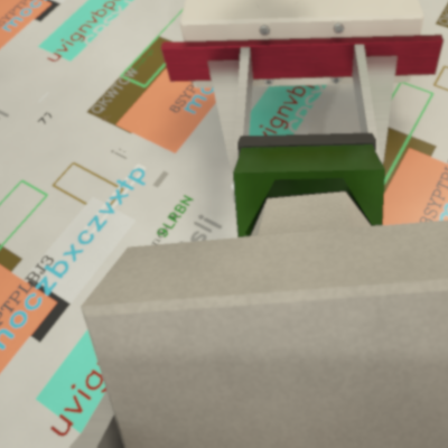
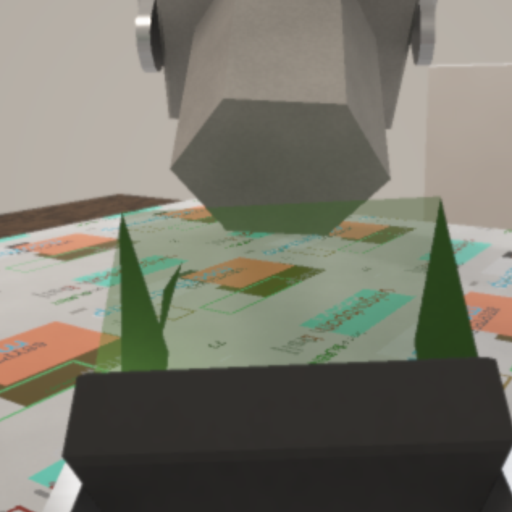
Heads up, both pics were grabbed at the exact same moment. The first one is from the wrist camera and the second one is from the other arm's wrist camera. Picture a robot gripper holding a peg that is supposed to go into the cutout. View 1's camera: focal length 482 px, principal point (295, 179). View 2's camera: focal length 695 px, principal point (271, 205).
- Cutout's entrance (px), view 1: (309, 231)

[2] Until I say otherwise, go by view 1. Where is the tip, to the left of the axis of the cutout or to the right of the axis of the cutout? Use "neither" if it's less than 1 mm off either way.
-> neither
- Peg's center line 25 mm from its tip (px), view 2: (283, 84)

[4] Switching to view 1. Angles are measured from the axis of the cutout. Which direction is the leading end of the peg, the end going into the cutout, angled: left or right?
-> right
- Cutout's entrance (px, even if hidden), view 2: (286, 285)

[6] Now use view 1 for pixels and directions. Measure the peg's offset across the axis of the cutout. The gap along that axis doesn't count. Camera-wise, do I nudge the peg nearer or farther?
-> farther

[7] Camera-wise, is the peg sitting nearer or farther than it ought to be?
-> nearer
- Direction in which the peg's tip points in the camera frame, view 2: [-0.03, 0.76, -0.65]
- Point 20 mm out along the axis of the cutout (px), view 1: (312, 264)
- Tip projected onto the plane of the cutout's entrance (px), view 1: (310, 220)
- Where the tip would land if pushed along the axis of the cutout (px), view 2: (283, 271)
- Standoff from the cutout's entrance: 21.6 mm
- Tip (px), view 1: (313, 255)

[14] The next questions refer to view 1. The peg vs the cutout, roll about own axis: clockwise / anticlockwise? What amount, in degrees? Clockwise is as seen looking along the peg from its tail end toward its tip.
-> Anticlockwise, 5 deg

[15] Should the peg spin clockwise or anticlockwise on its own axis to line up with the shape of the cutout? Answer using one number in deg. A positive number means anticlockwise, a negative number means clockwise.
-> -5
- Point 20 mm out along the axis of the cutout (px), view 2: (283, 194)
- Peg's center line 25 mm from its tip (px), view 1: (311, 310)
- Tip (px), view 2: (280, 174)
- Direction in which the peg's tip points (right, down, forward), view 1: [0.05, -0.34, 0.94]

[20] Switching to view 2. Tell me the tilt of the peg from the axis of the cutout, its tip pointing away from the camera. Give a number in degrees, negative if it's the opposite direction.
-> 1
